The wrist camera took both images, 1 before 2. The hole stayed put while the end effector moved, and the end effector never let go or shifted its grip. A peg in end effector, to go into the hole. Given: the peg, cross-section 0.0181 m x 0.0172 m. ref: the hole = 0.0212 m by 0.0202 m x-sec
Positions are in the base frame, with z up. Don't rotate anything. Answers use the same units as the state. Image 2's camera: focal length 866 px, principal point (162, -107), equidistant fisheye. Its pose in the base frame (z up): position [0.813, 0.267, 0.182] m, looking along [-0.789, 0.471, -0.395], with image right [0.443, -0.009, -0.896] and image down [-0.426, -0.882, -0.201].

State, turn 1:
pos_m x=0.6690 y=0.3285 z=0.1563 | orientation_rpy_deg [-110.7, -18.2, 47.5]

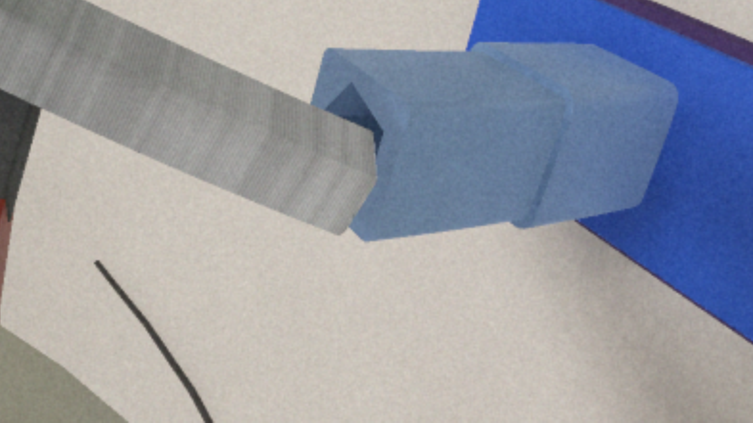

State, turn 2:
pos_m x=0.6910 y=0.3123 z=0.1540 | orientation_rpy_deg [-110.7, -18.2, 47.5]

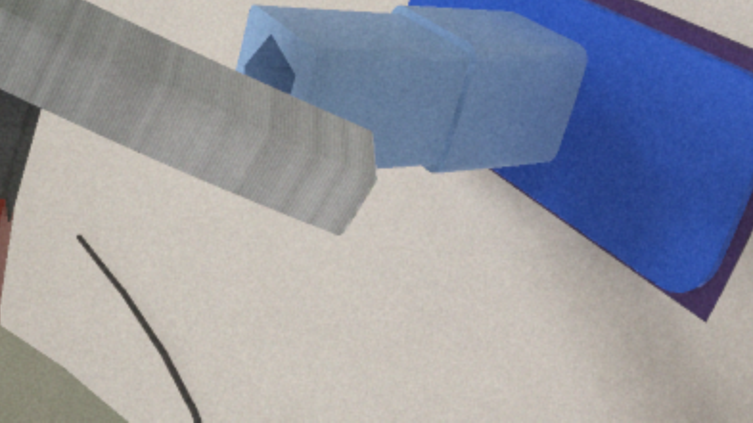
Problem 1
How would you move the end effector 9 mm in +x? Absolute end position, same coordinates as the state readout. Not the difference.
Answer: x=0.7000 y=0.3123 z=0.1540
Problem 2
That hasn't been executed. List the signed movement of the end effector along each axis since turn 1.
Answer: x=0.0220 y=-0.0162 z=-0.0023
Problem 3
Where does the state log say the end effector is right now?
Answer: x=0.6910 y=0.3123 z=0.1540
